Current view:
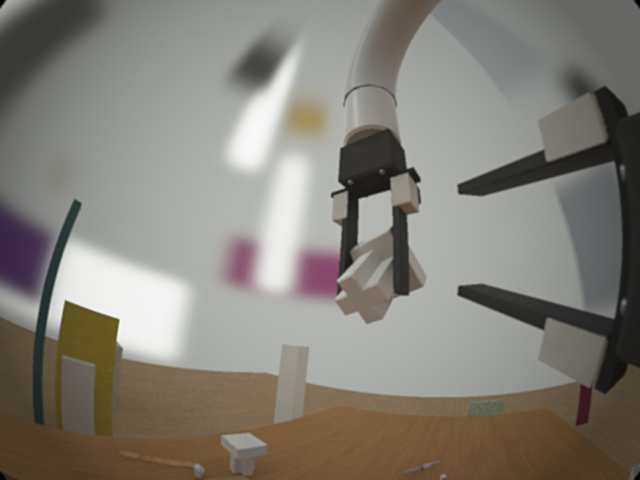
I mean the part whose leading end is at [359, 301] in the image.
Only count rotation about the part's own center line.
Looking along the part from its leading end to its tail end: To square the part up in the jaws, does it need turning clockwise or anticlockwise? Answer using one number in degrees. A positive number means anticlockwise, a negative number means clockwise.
-17

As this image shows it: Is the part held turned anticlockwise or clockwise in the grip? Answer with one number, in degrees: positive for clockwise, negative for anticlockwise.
-17

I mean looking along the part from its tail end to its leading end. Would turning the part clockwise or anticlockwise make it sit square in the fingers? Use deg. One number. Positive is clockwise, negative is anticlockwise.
-17

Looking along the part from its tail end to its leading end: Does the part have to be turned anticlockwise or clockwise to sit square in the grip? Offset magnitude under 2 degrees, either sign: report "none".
anticlockwise

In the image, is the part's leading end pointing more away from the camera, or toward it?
toward
